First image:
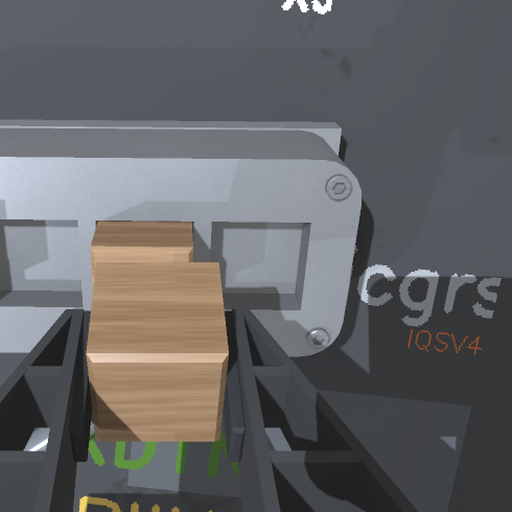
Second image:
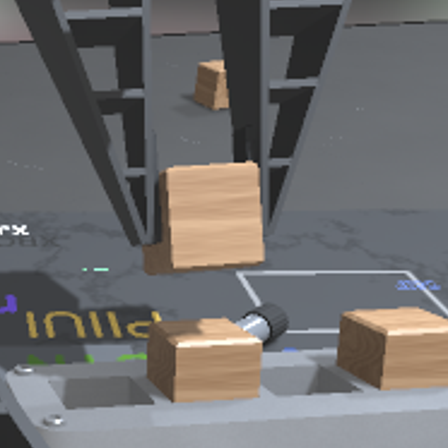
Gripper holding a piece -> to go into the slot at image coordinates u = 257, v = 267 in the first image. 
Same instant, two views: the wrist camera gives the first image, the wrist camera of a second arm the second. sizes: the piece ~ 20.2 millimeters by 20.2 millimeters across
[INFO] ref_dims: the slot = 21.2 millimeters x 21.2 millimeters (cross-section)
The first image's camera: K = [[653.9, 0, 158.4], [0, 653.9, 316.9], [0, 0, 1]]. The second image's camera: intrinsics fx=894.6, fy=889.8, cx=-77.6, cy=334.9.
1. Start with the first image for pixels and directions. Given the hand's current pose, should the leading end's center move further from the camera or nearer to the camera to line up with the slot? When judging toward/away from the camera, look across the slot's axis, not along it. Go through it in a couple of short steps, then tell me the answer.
The first image: leading end at (157, 304), slot at (257, 267)
The second image: leading end at (201, 270), slot at (99, 391)
Let g be the gap along the axis, d the offset away from the first image's camera, and s the offset to the right in the first image
s ≈ -20.3 mm
In the first image it looks 1.6 mm out along the axis: 0.42 g + 0.89 d + 0.15 s = 1.6
In the second image it looks 28.4 mm out along the axis: 0.94 g + 0.31 d - 0.14 s = 28.4
Solving: g = 30.2 mm, d = -9.0 mm
Answer: further

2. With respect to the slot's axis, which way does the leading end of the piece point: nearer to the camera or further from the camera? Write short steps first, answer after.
If it were straight, the piece would be seen about 27° from end-on
It's seen about 42° from end-on
Its rear end leans 42 - 27 = 15° further from the camera, so its leading end points nearer to the camera
Answer: nearer

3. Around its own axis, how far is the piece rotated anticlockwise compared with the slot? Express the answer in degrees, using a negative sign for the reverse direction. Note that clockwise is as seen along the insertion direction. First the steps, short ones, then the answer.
Across its leading end, its midline runs from (105, 304) to (209, 304)
Matched to the slot, that would run from (105, 304) to (209, 304)
So it's rolled about 0°
Answer: 0

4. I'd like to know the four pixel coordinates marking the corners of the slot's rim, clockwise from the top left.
(211, 221), (311, 222), (300, 310), (208, 309)

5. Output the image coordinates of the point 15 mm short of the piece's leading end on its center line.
(157, 366)

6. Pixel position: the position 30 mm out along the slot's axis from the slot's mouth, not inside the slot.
(276, 335)

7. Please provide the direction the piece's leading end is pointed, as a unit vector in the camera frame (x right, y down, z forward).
[0.00, -0.68, 0.73]

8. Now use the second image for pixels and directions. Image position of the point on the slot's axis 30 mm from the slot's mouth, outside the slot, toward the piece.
(102, 270)

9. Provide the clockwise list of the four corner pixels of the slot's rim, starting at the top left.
(47, 380), (129, 375), (156, 404), (66, 409)

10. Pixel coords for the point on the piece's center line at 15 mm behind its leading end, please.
(197, 205)

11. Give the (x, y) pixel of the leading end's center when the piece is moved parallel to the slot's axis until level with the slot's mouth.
(195, 394)

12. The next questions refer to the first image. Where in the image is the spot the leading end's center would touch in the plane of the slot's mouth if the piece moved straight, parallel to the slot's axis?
(161, 240)

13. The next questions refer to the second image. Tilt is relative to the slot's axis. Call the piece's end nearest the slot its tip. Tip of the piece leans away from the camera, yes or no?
No

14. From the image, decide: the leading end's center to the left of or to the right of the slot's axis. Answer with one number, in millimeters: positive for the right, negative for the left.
+22.2

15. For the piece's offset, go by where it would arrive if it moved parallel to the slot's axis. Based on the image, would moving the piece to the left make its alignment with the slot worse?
No
